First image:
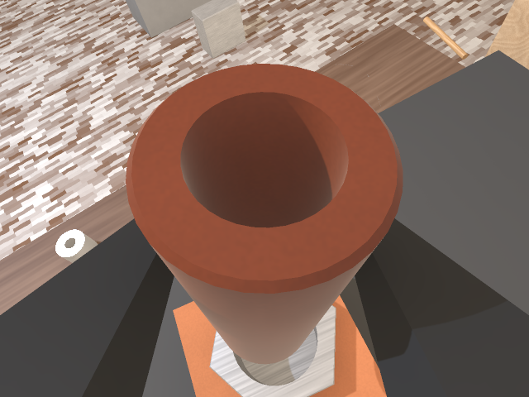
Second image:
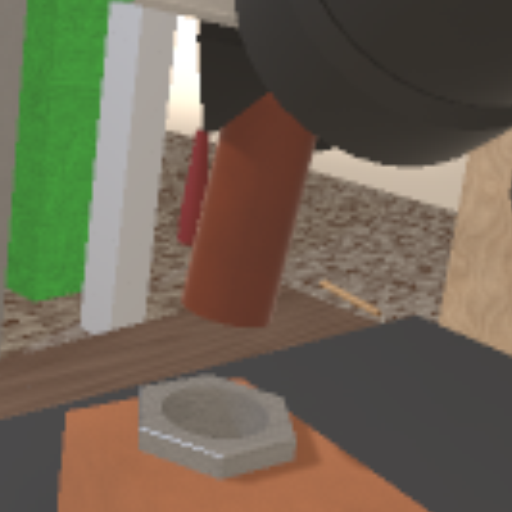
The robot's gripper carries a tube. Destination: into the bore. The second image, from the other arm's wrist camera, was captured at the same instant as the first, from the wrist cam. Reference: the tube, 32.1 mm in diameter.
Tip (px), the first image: [264, 313]
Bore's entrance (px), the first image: [273, 336]
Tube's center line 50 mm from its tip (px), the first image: [264, 267]
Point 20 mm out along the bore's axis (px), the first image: [269, 329]
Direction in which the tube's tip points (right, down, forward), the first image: [0.00, 0.49, 0.87]
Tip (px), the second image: [226, 308]
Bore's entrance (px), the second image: [215, 411]
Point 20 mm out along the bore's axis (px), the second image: [222, 358]
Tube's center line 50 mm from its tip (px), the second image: [259, 169]
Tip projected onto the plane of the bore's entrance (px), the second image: [213, 407]
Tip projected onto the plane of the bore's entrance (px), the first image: [273, 329]
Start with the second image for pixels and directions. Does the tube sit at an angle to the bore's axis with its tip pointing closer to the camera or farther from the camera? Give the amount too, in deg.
Closer, 2°
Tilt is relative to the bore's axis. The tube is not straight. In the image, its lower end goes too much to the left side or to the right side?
left
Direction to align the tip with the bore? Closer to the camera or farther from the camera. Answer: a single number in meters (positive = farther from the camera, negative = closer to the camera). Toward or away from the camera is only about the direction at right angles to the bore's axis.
-0.0027
